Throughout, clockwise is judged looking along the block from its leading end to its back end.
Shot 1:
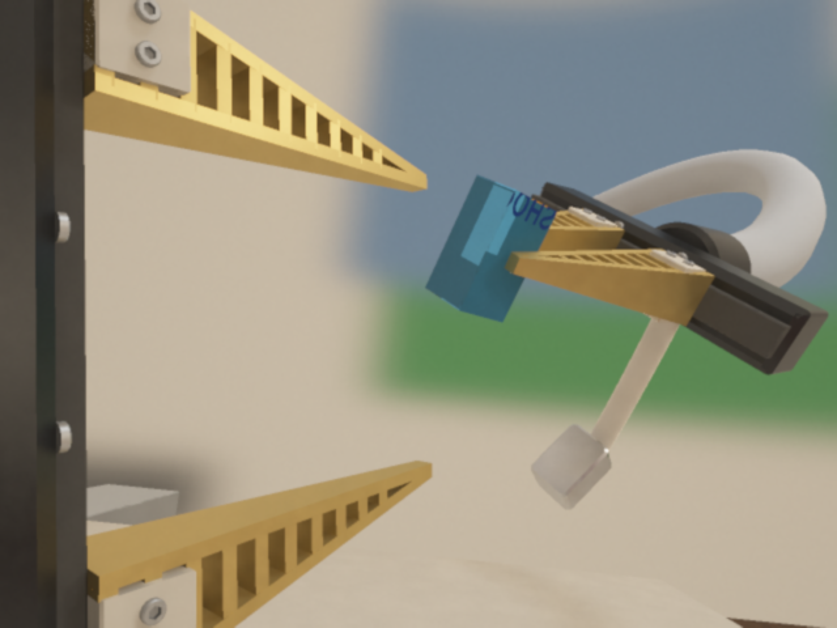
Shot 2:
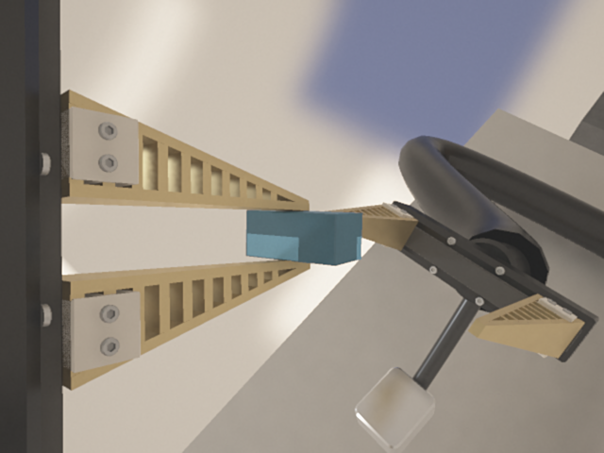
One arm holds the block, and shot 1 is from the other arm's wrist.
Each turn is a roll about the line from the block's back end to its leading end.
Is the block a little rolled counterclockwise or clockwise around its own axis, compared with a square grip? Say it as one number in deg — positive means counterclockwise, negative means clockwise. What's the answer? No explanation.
5
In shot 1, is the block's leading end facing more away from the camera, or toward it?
toward
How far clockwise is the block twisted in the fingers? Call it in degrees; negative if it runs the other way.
-5
